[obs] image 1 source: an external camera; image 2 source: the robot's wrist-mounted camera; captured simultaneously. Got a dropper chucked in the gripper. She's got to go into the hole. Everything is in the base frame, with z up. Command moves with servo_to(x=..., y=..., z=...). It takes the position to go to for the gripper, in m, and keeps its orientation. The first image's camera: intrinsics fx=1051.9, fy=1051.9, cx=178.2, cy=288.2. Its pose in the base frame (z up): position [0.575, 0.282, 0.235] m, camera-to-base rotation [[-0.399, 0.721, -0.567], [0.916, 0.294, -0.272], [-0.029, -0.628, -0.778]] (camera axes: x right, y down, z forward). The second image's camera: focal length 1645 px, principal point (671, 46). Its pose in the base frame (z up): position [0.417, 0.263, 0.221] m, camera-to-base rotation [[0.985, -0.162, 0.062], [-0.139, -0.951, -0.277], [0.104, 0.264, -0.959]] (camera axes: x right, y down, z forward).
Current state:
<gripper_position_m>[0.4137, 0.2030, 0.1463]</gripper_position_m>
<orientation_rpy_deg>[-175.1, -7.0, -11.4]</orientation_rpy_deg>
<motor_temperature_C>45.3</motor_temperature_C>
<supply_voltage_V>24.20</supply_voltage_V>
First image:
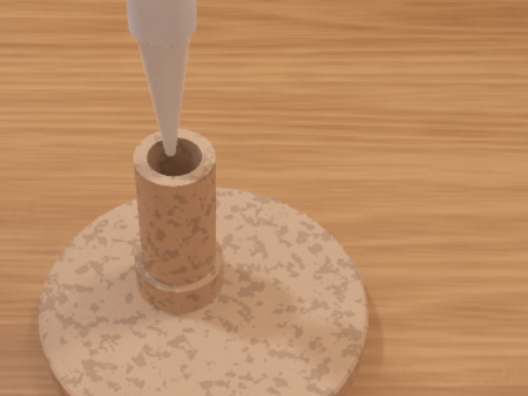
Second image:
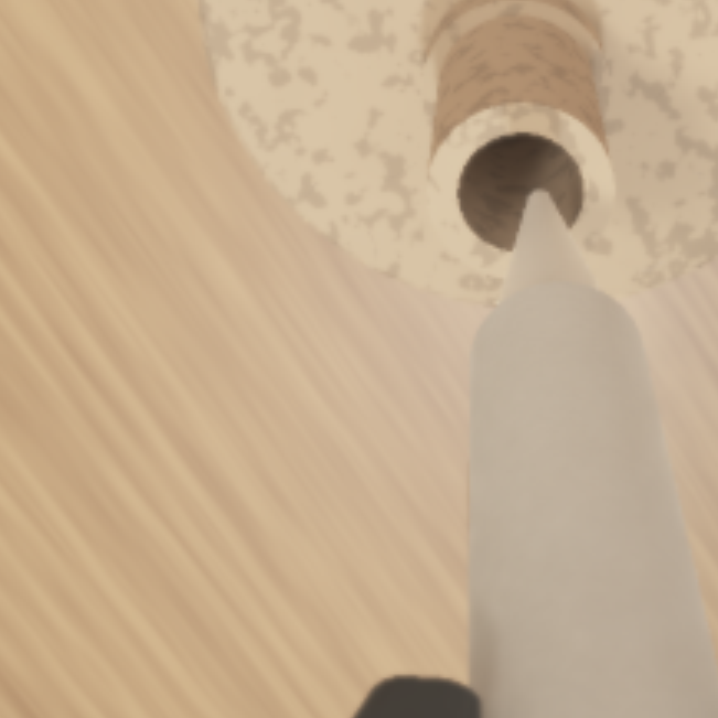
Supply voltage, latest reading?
24.20 V
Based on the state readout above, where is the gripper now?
[0.4137, 0.2030, 0.1463]
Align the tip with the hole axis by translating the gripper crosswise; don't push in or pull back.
servo_to(x=0.4119, y=0.2031, z=0.1463)
